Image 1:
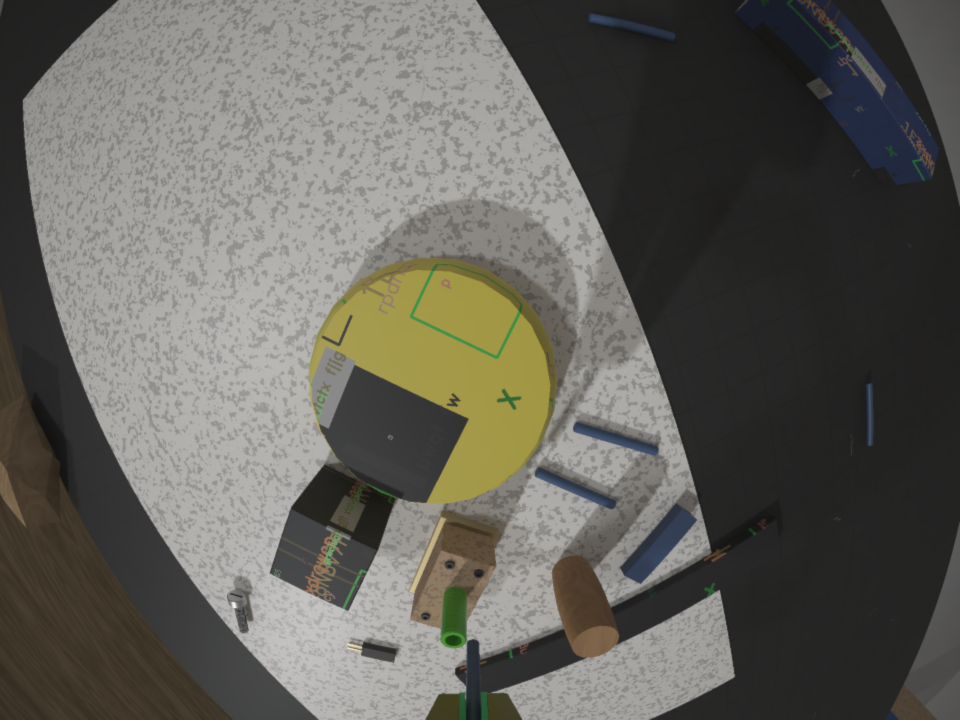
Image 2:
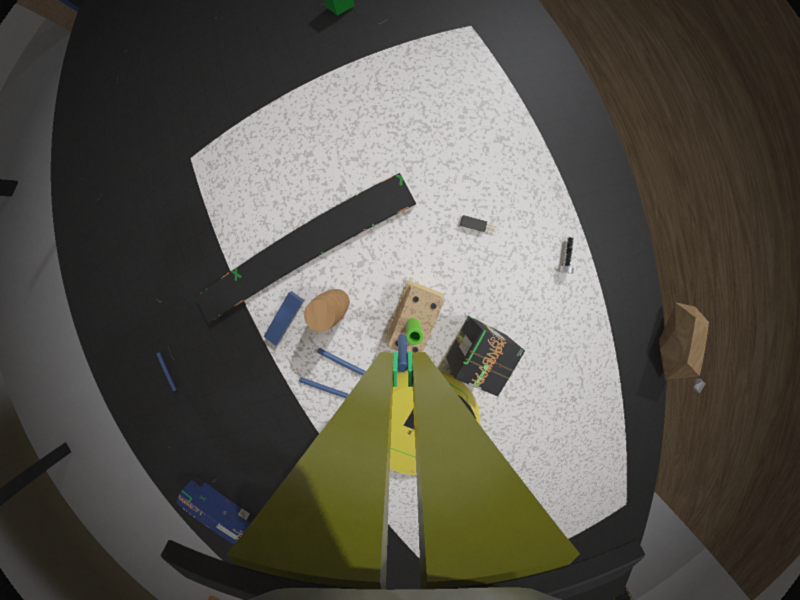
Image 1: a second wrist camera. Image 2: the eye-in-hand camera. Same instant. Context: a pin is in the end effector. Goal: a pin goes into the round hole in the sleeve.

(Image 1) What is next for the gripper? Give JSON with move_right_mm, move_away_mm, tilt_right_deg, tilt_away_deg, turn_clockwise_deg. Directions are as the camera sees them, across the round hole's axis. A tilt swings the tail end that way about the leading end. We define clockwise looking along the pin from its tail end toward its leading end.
{"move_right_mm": -7.2, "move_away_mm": 0.3, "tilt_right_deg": 1, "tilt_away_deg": 2, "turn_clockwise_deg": 0}
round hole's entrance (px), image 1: (453, 640)
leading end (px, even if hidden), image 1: (473, 642)
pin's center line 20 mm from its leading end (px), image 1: (473, 681)
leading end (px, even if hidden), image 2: (402, 337)
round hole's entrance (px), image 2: (414, 336)
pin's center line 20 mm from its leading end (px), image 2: (402, 349)
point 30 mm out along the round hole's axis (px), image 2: (417, 354)
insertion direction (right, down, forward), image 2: [0.00, -0.15, 0.99]
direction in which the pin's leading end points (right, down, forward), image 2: [-0.01, -0.18, 0.98]
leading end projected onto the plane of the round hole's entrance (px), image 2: (402, 337)
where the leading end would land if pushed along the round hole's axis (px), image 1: (473, 640)
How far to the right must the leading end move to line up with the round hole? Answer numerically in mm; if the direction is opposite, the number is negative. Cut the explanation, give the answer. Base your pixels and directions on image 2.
7.2
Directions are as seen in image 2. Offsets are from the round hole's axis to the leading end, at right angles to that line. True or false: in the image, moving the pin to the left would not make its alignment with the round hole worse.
False
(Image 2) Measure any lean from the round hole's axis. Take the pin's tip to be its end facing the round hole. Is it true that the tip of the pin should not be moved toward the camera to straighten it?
Yes
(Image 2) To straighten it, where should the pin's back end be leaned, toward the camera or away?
It should be leaned toward the camera.
